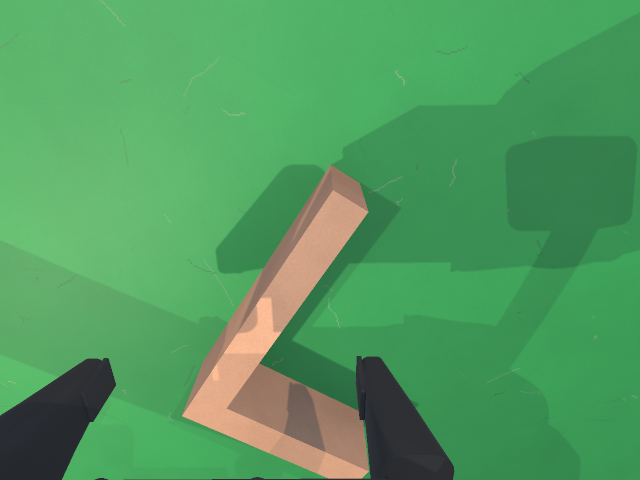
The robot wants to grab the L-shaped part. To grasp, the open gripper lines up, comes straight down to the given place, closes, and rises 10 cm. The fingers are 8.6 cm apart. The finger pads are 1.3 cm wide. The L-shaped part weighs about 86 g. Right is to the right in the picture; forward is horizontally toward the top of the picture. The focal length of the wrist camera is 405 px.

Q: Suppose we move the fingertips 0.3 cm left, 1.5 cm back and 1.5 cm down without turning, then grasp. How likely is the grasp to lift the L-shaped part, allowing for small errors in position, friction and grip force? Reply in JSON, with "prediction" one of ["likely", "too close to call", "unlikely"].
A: {"prediction": "too close to call"}
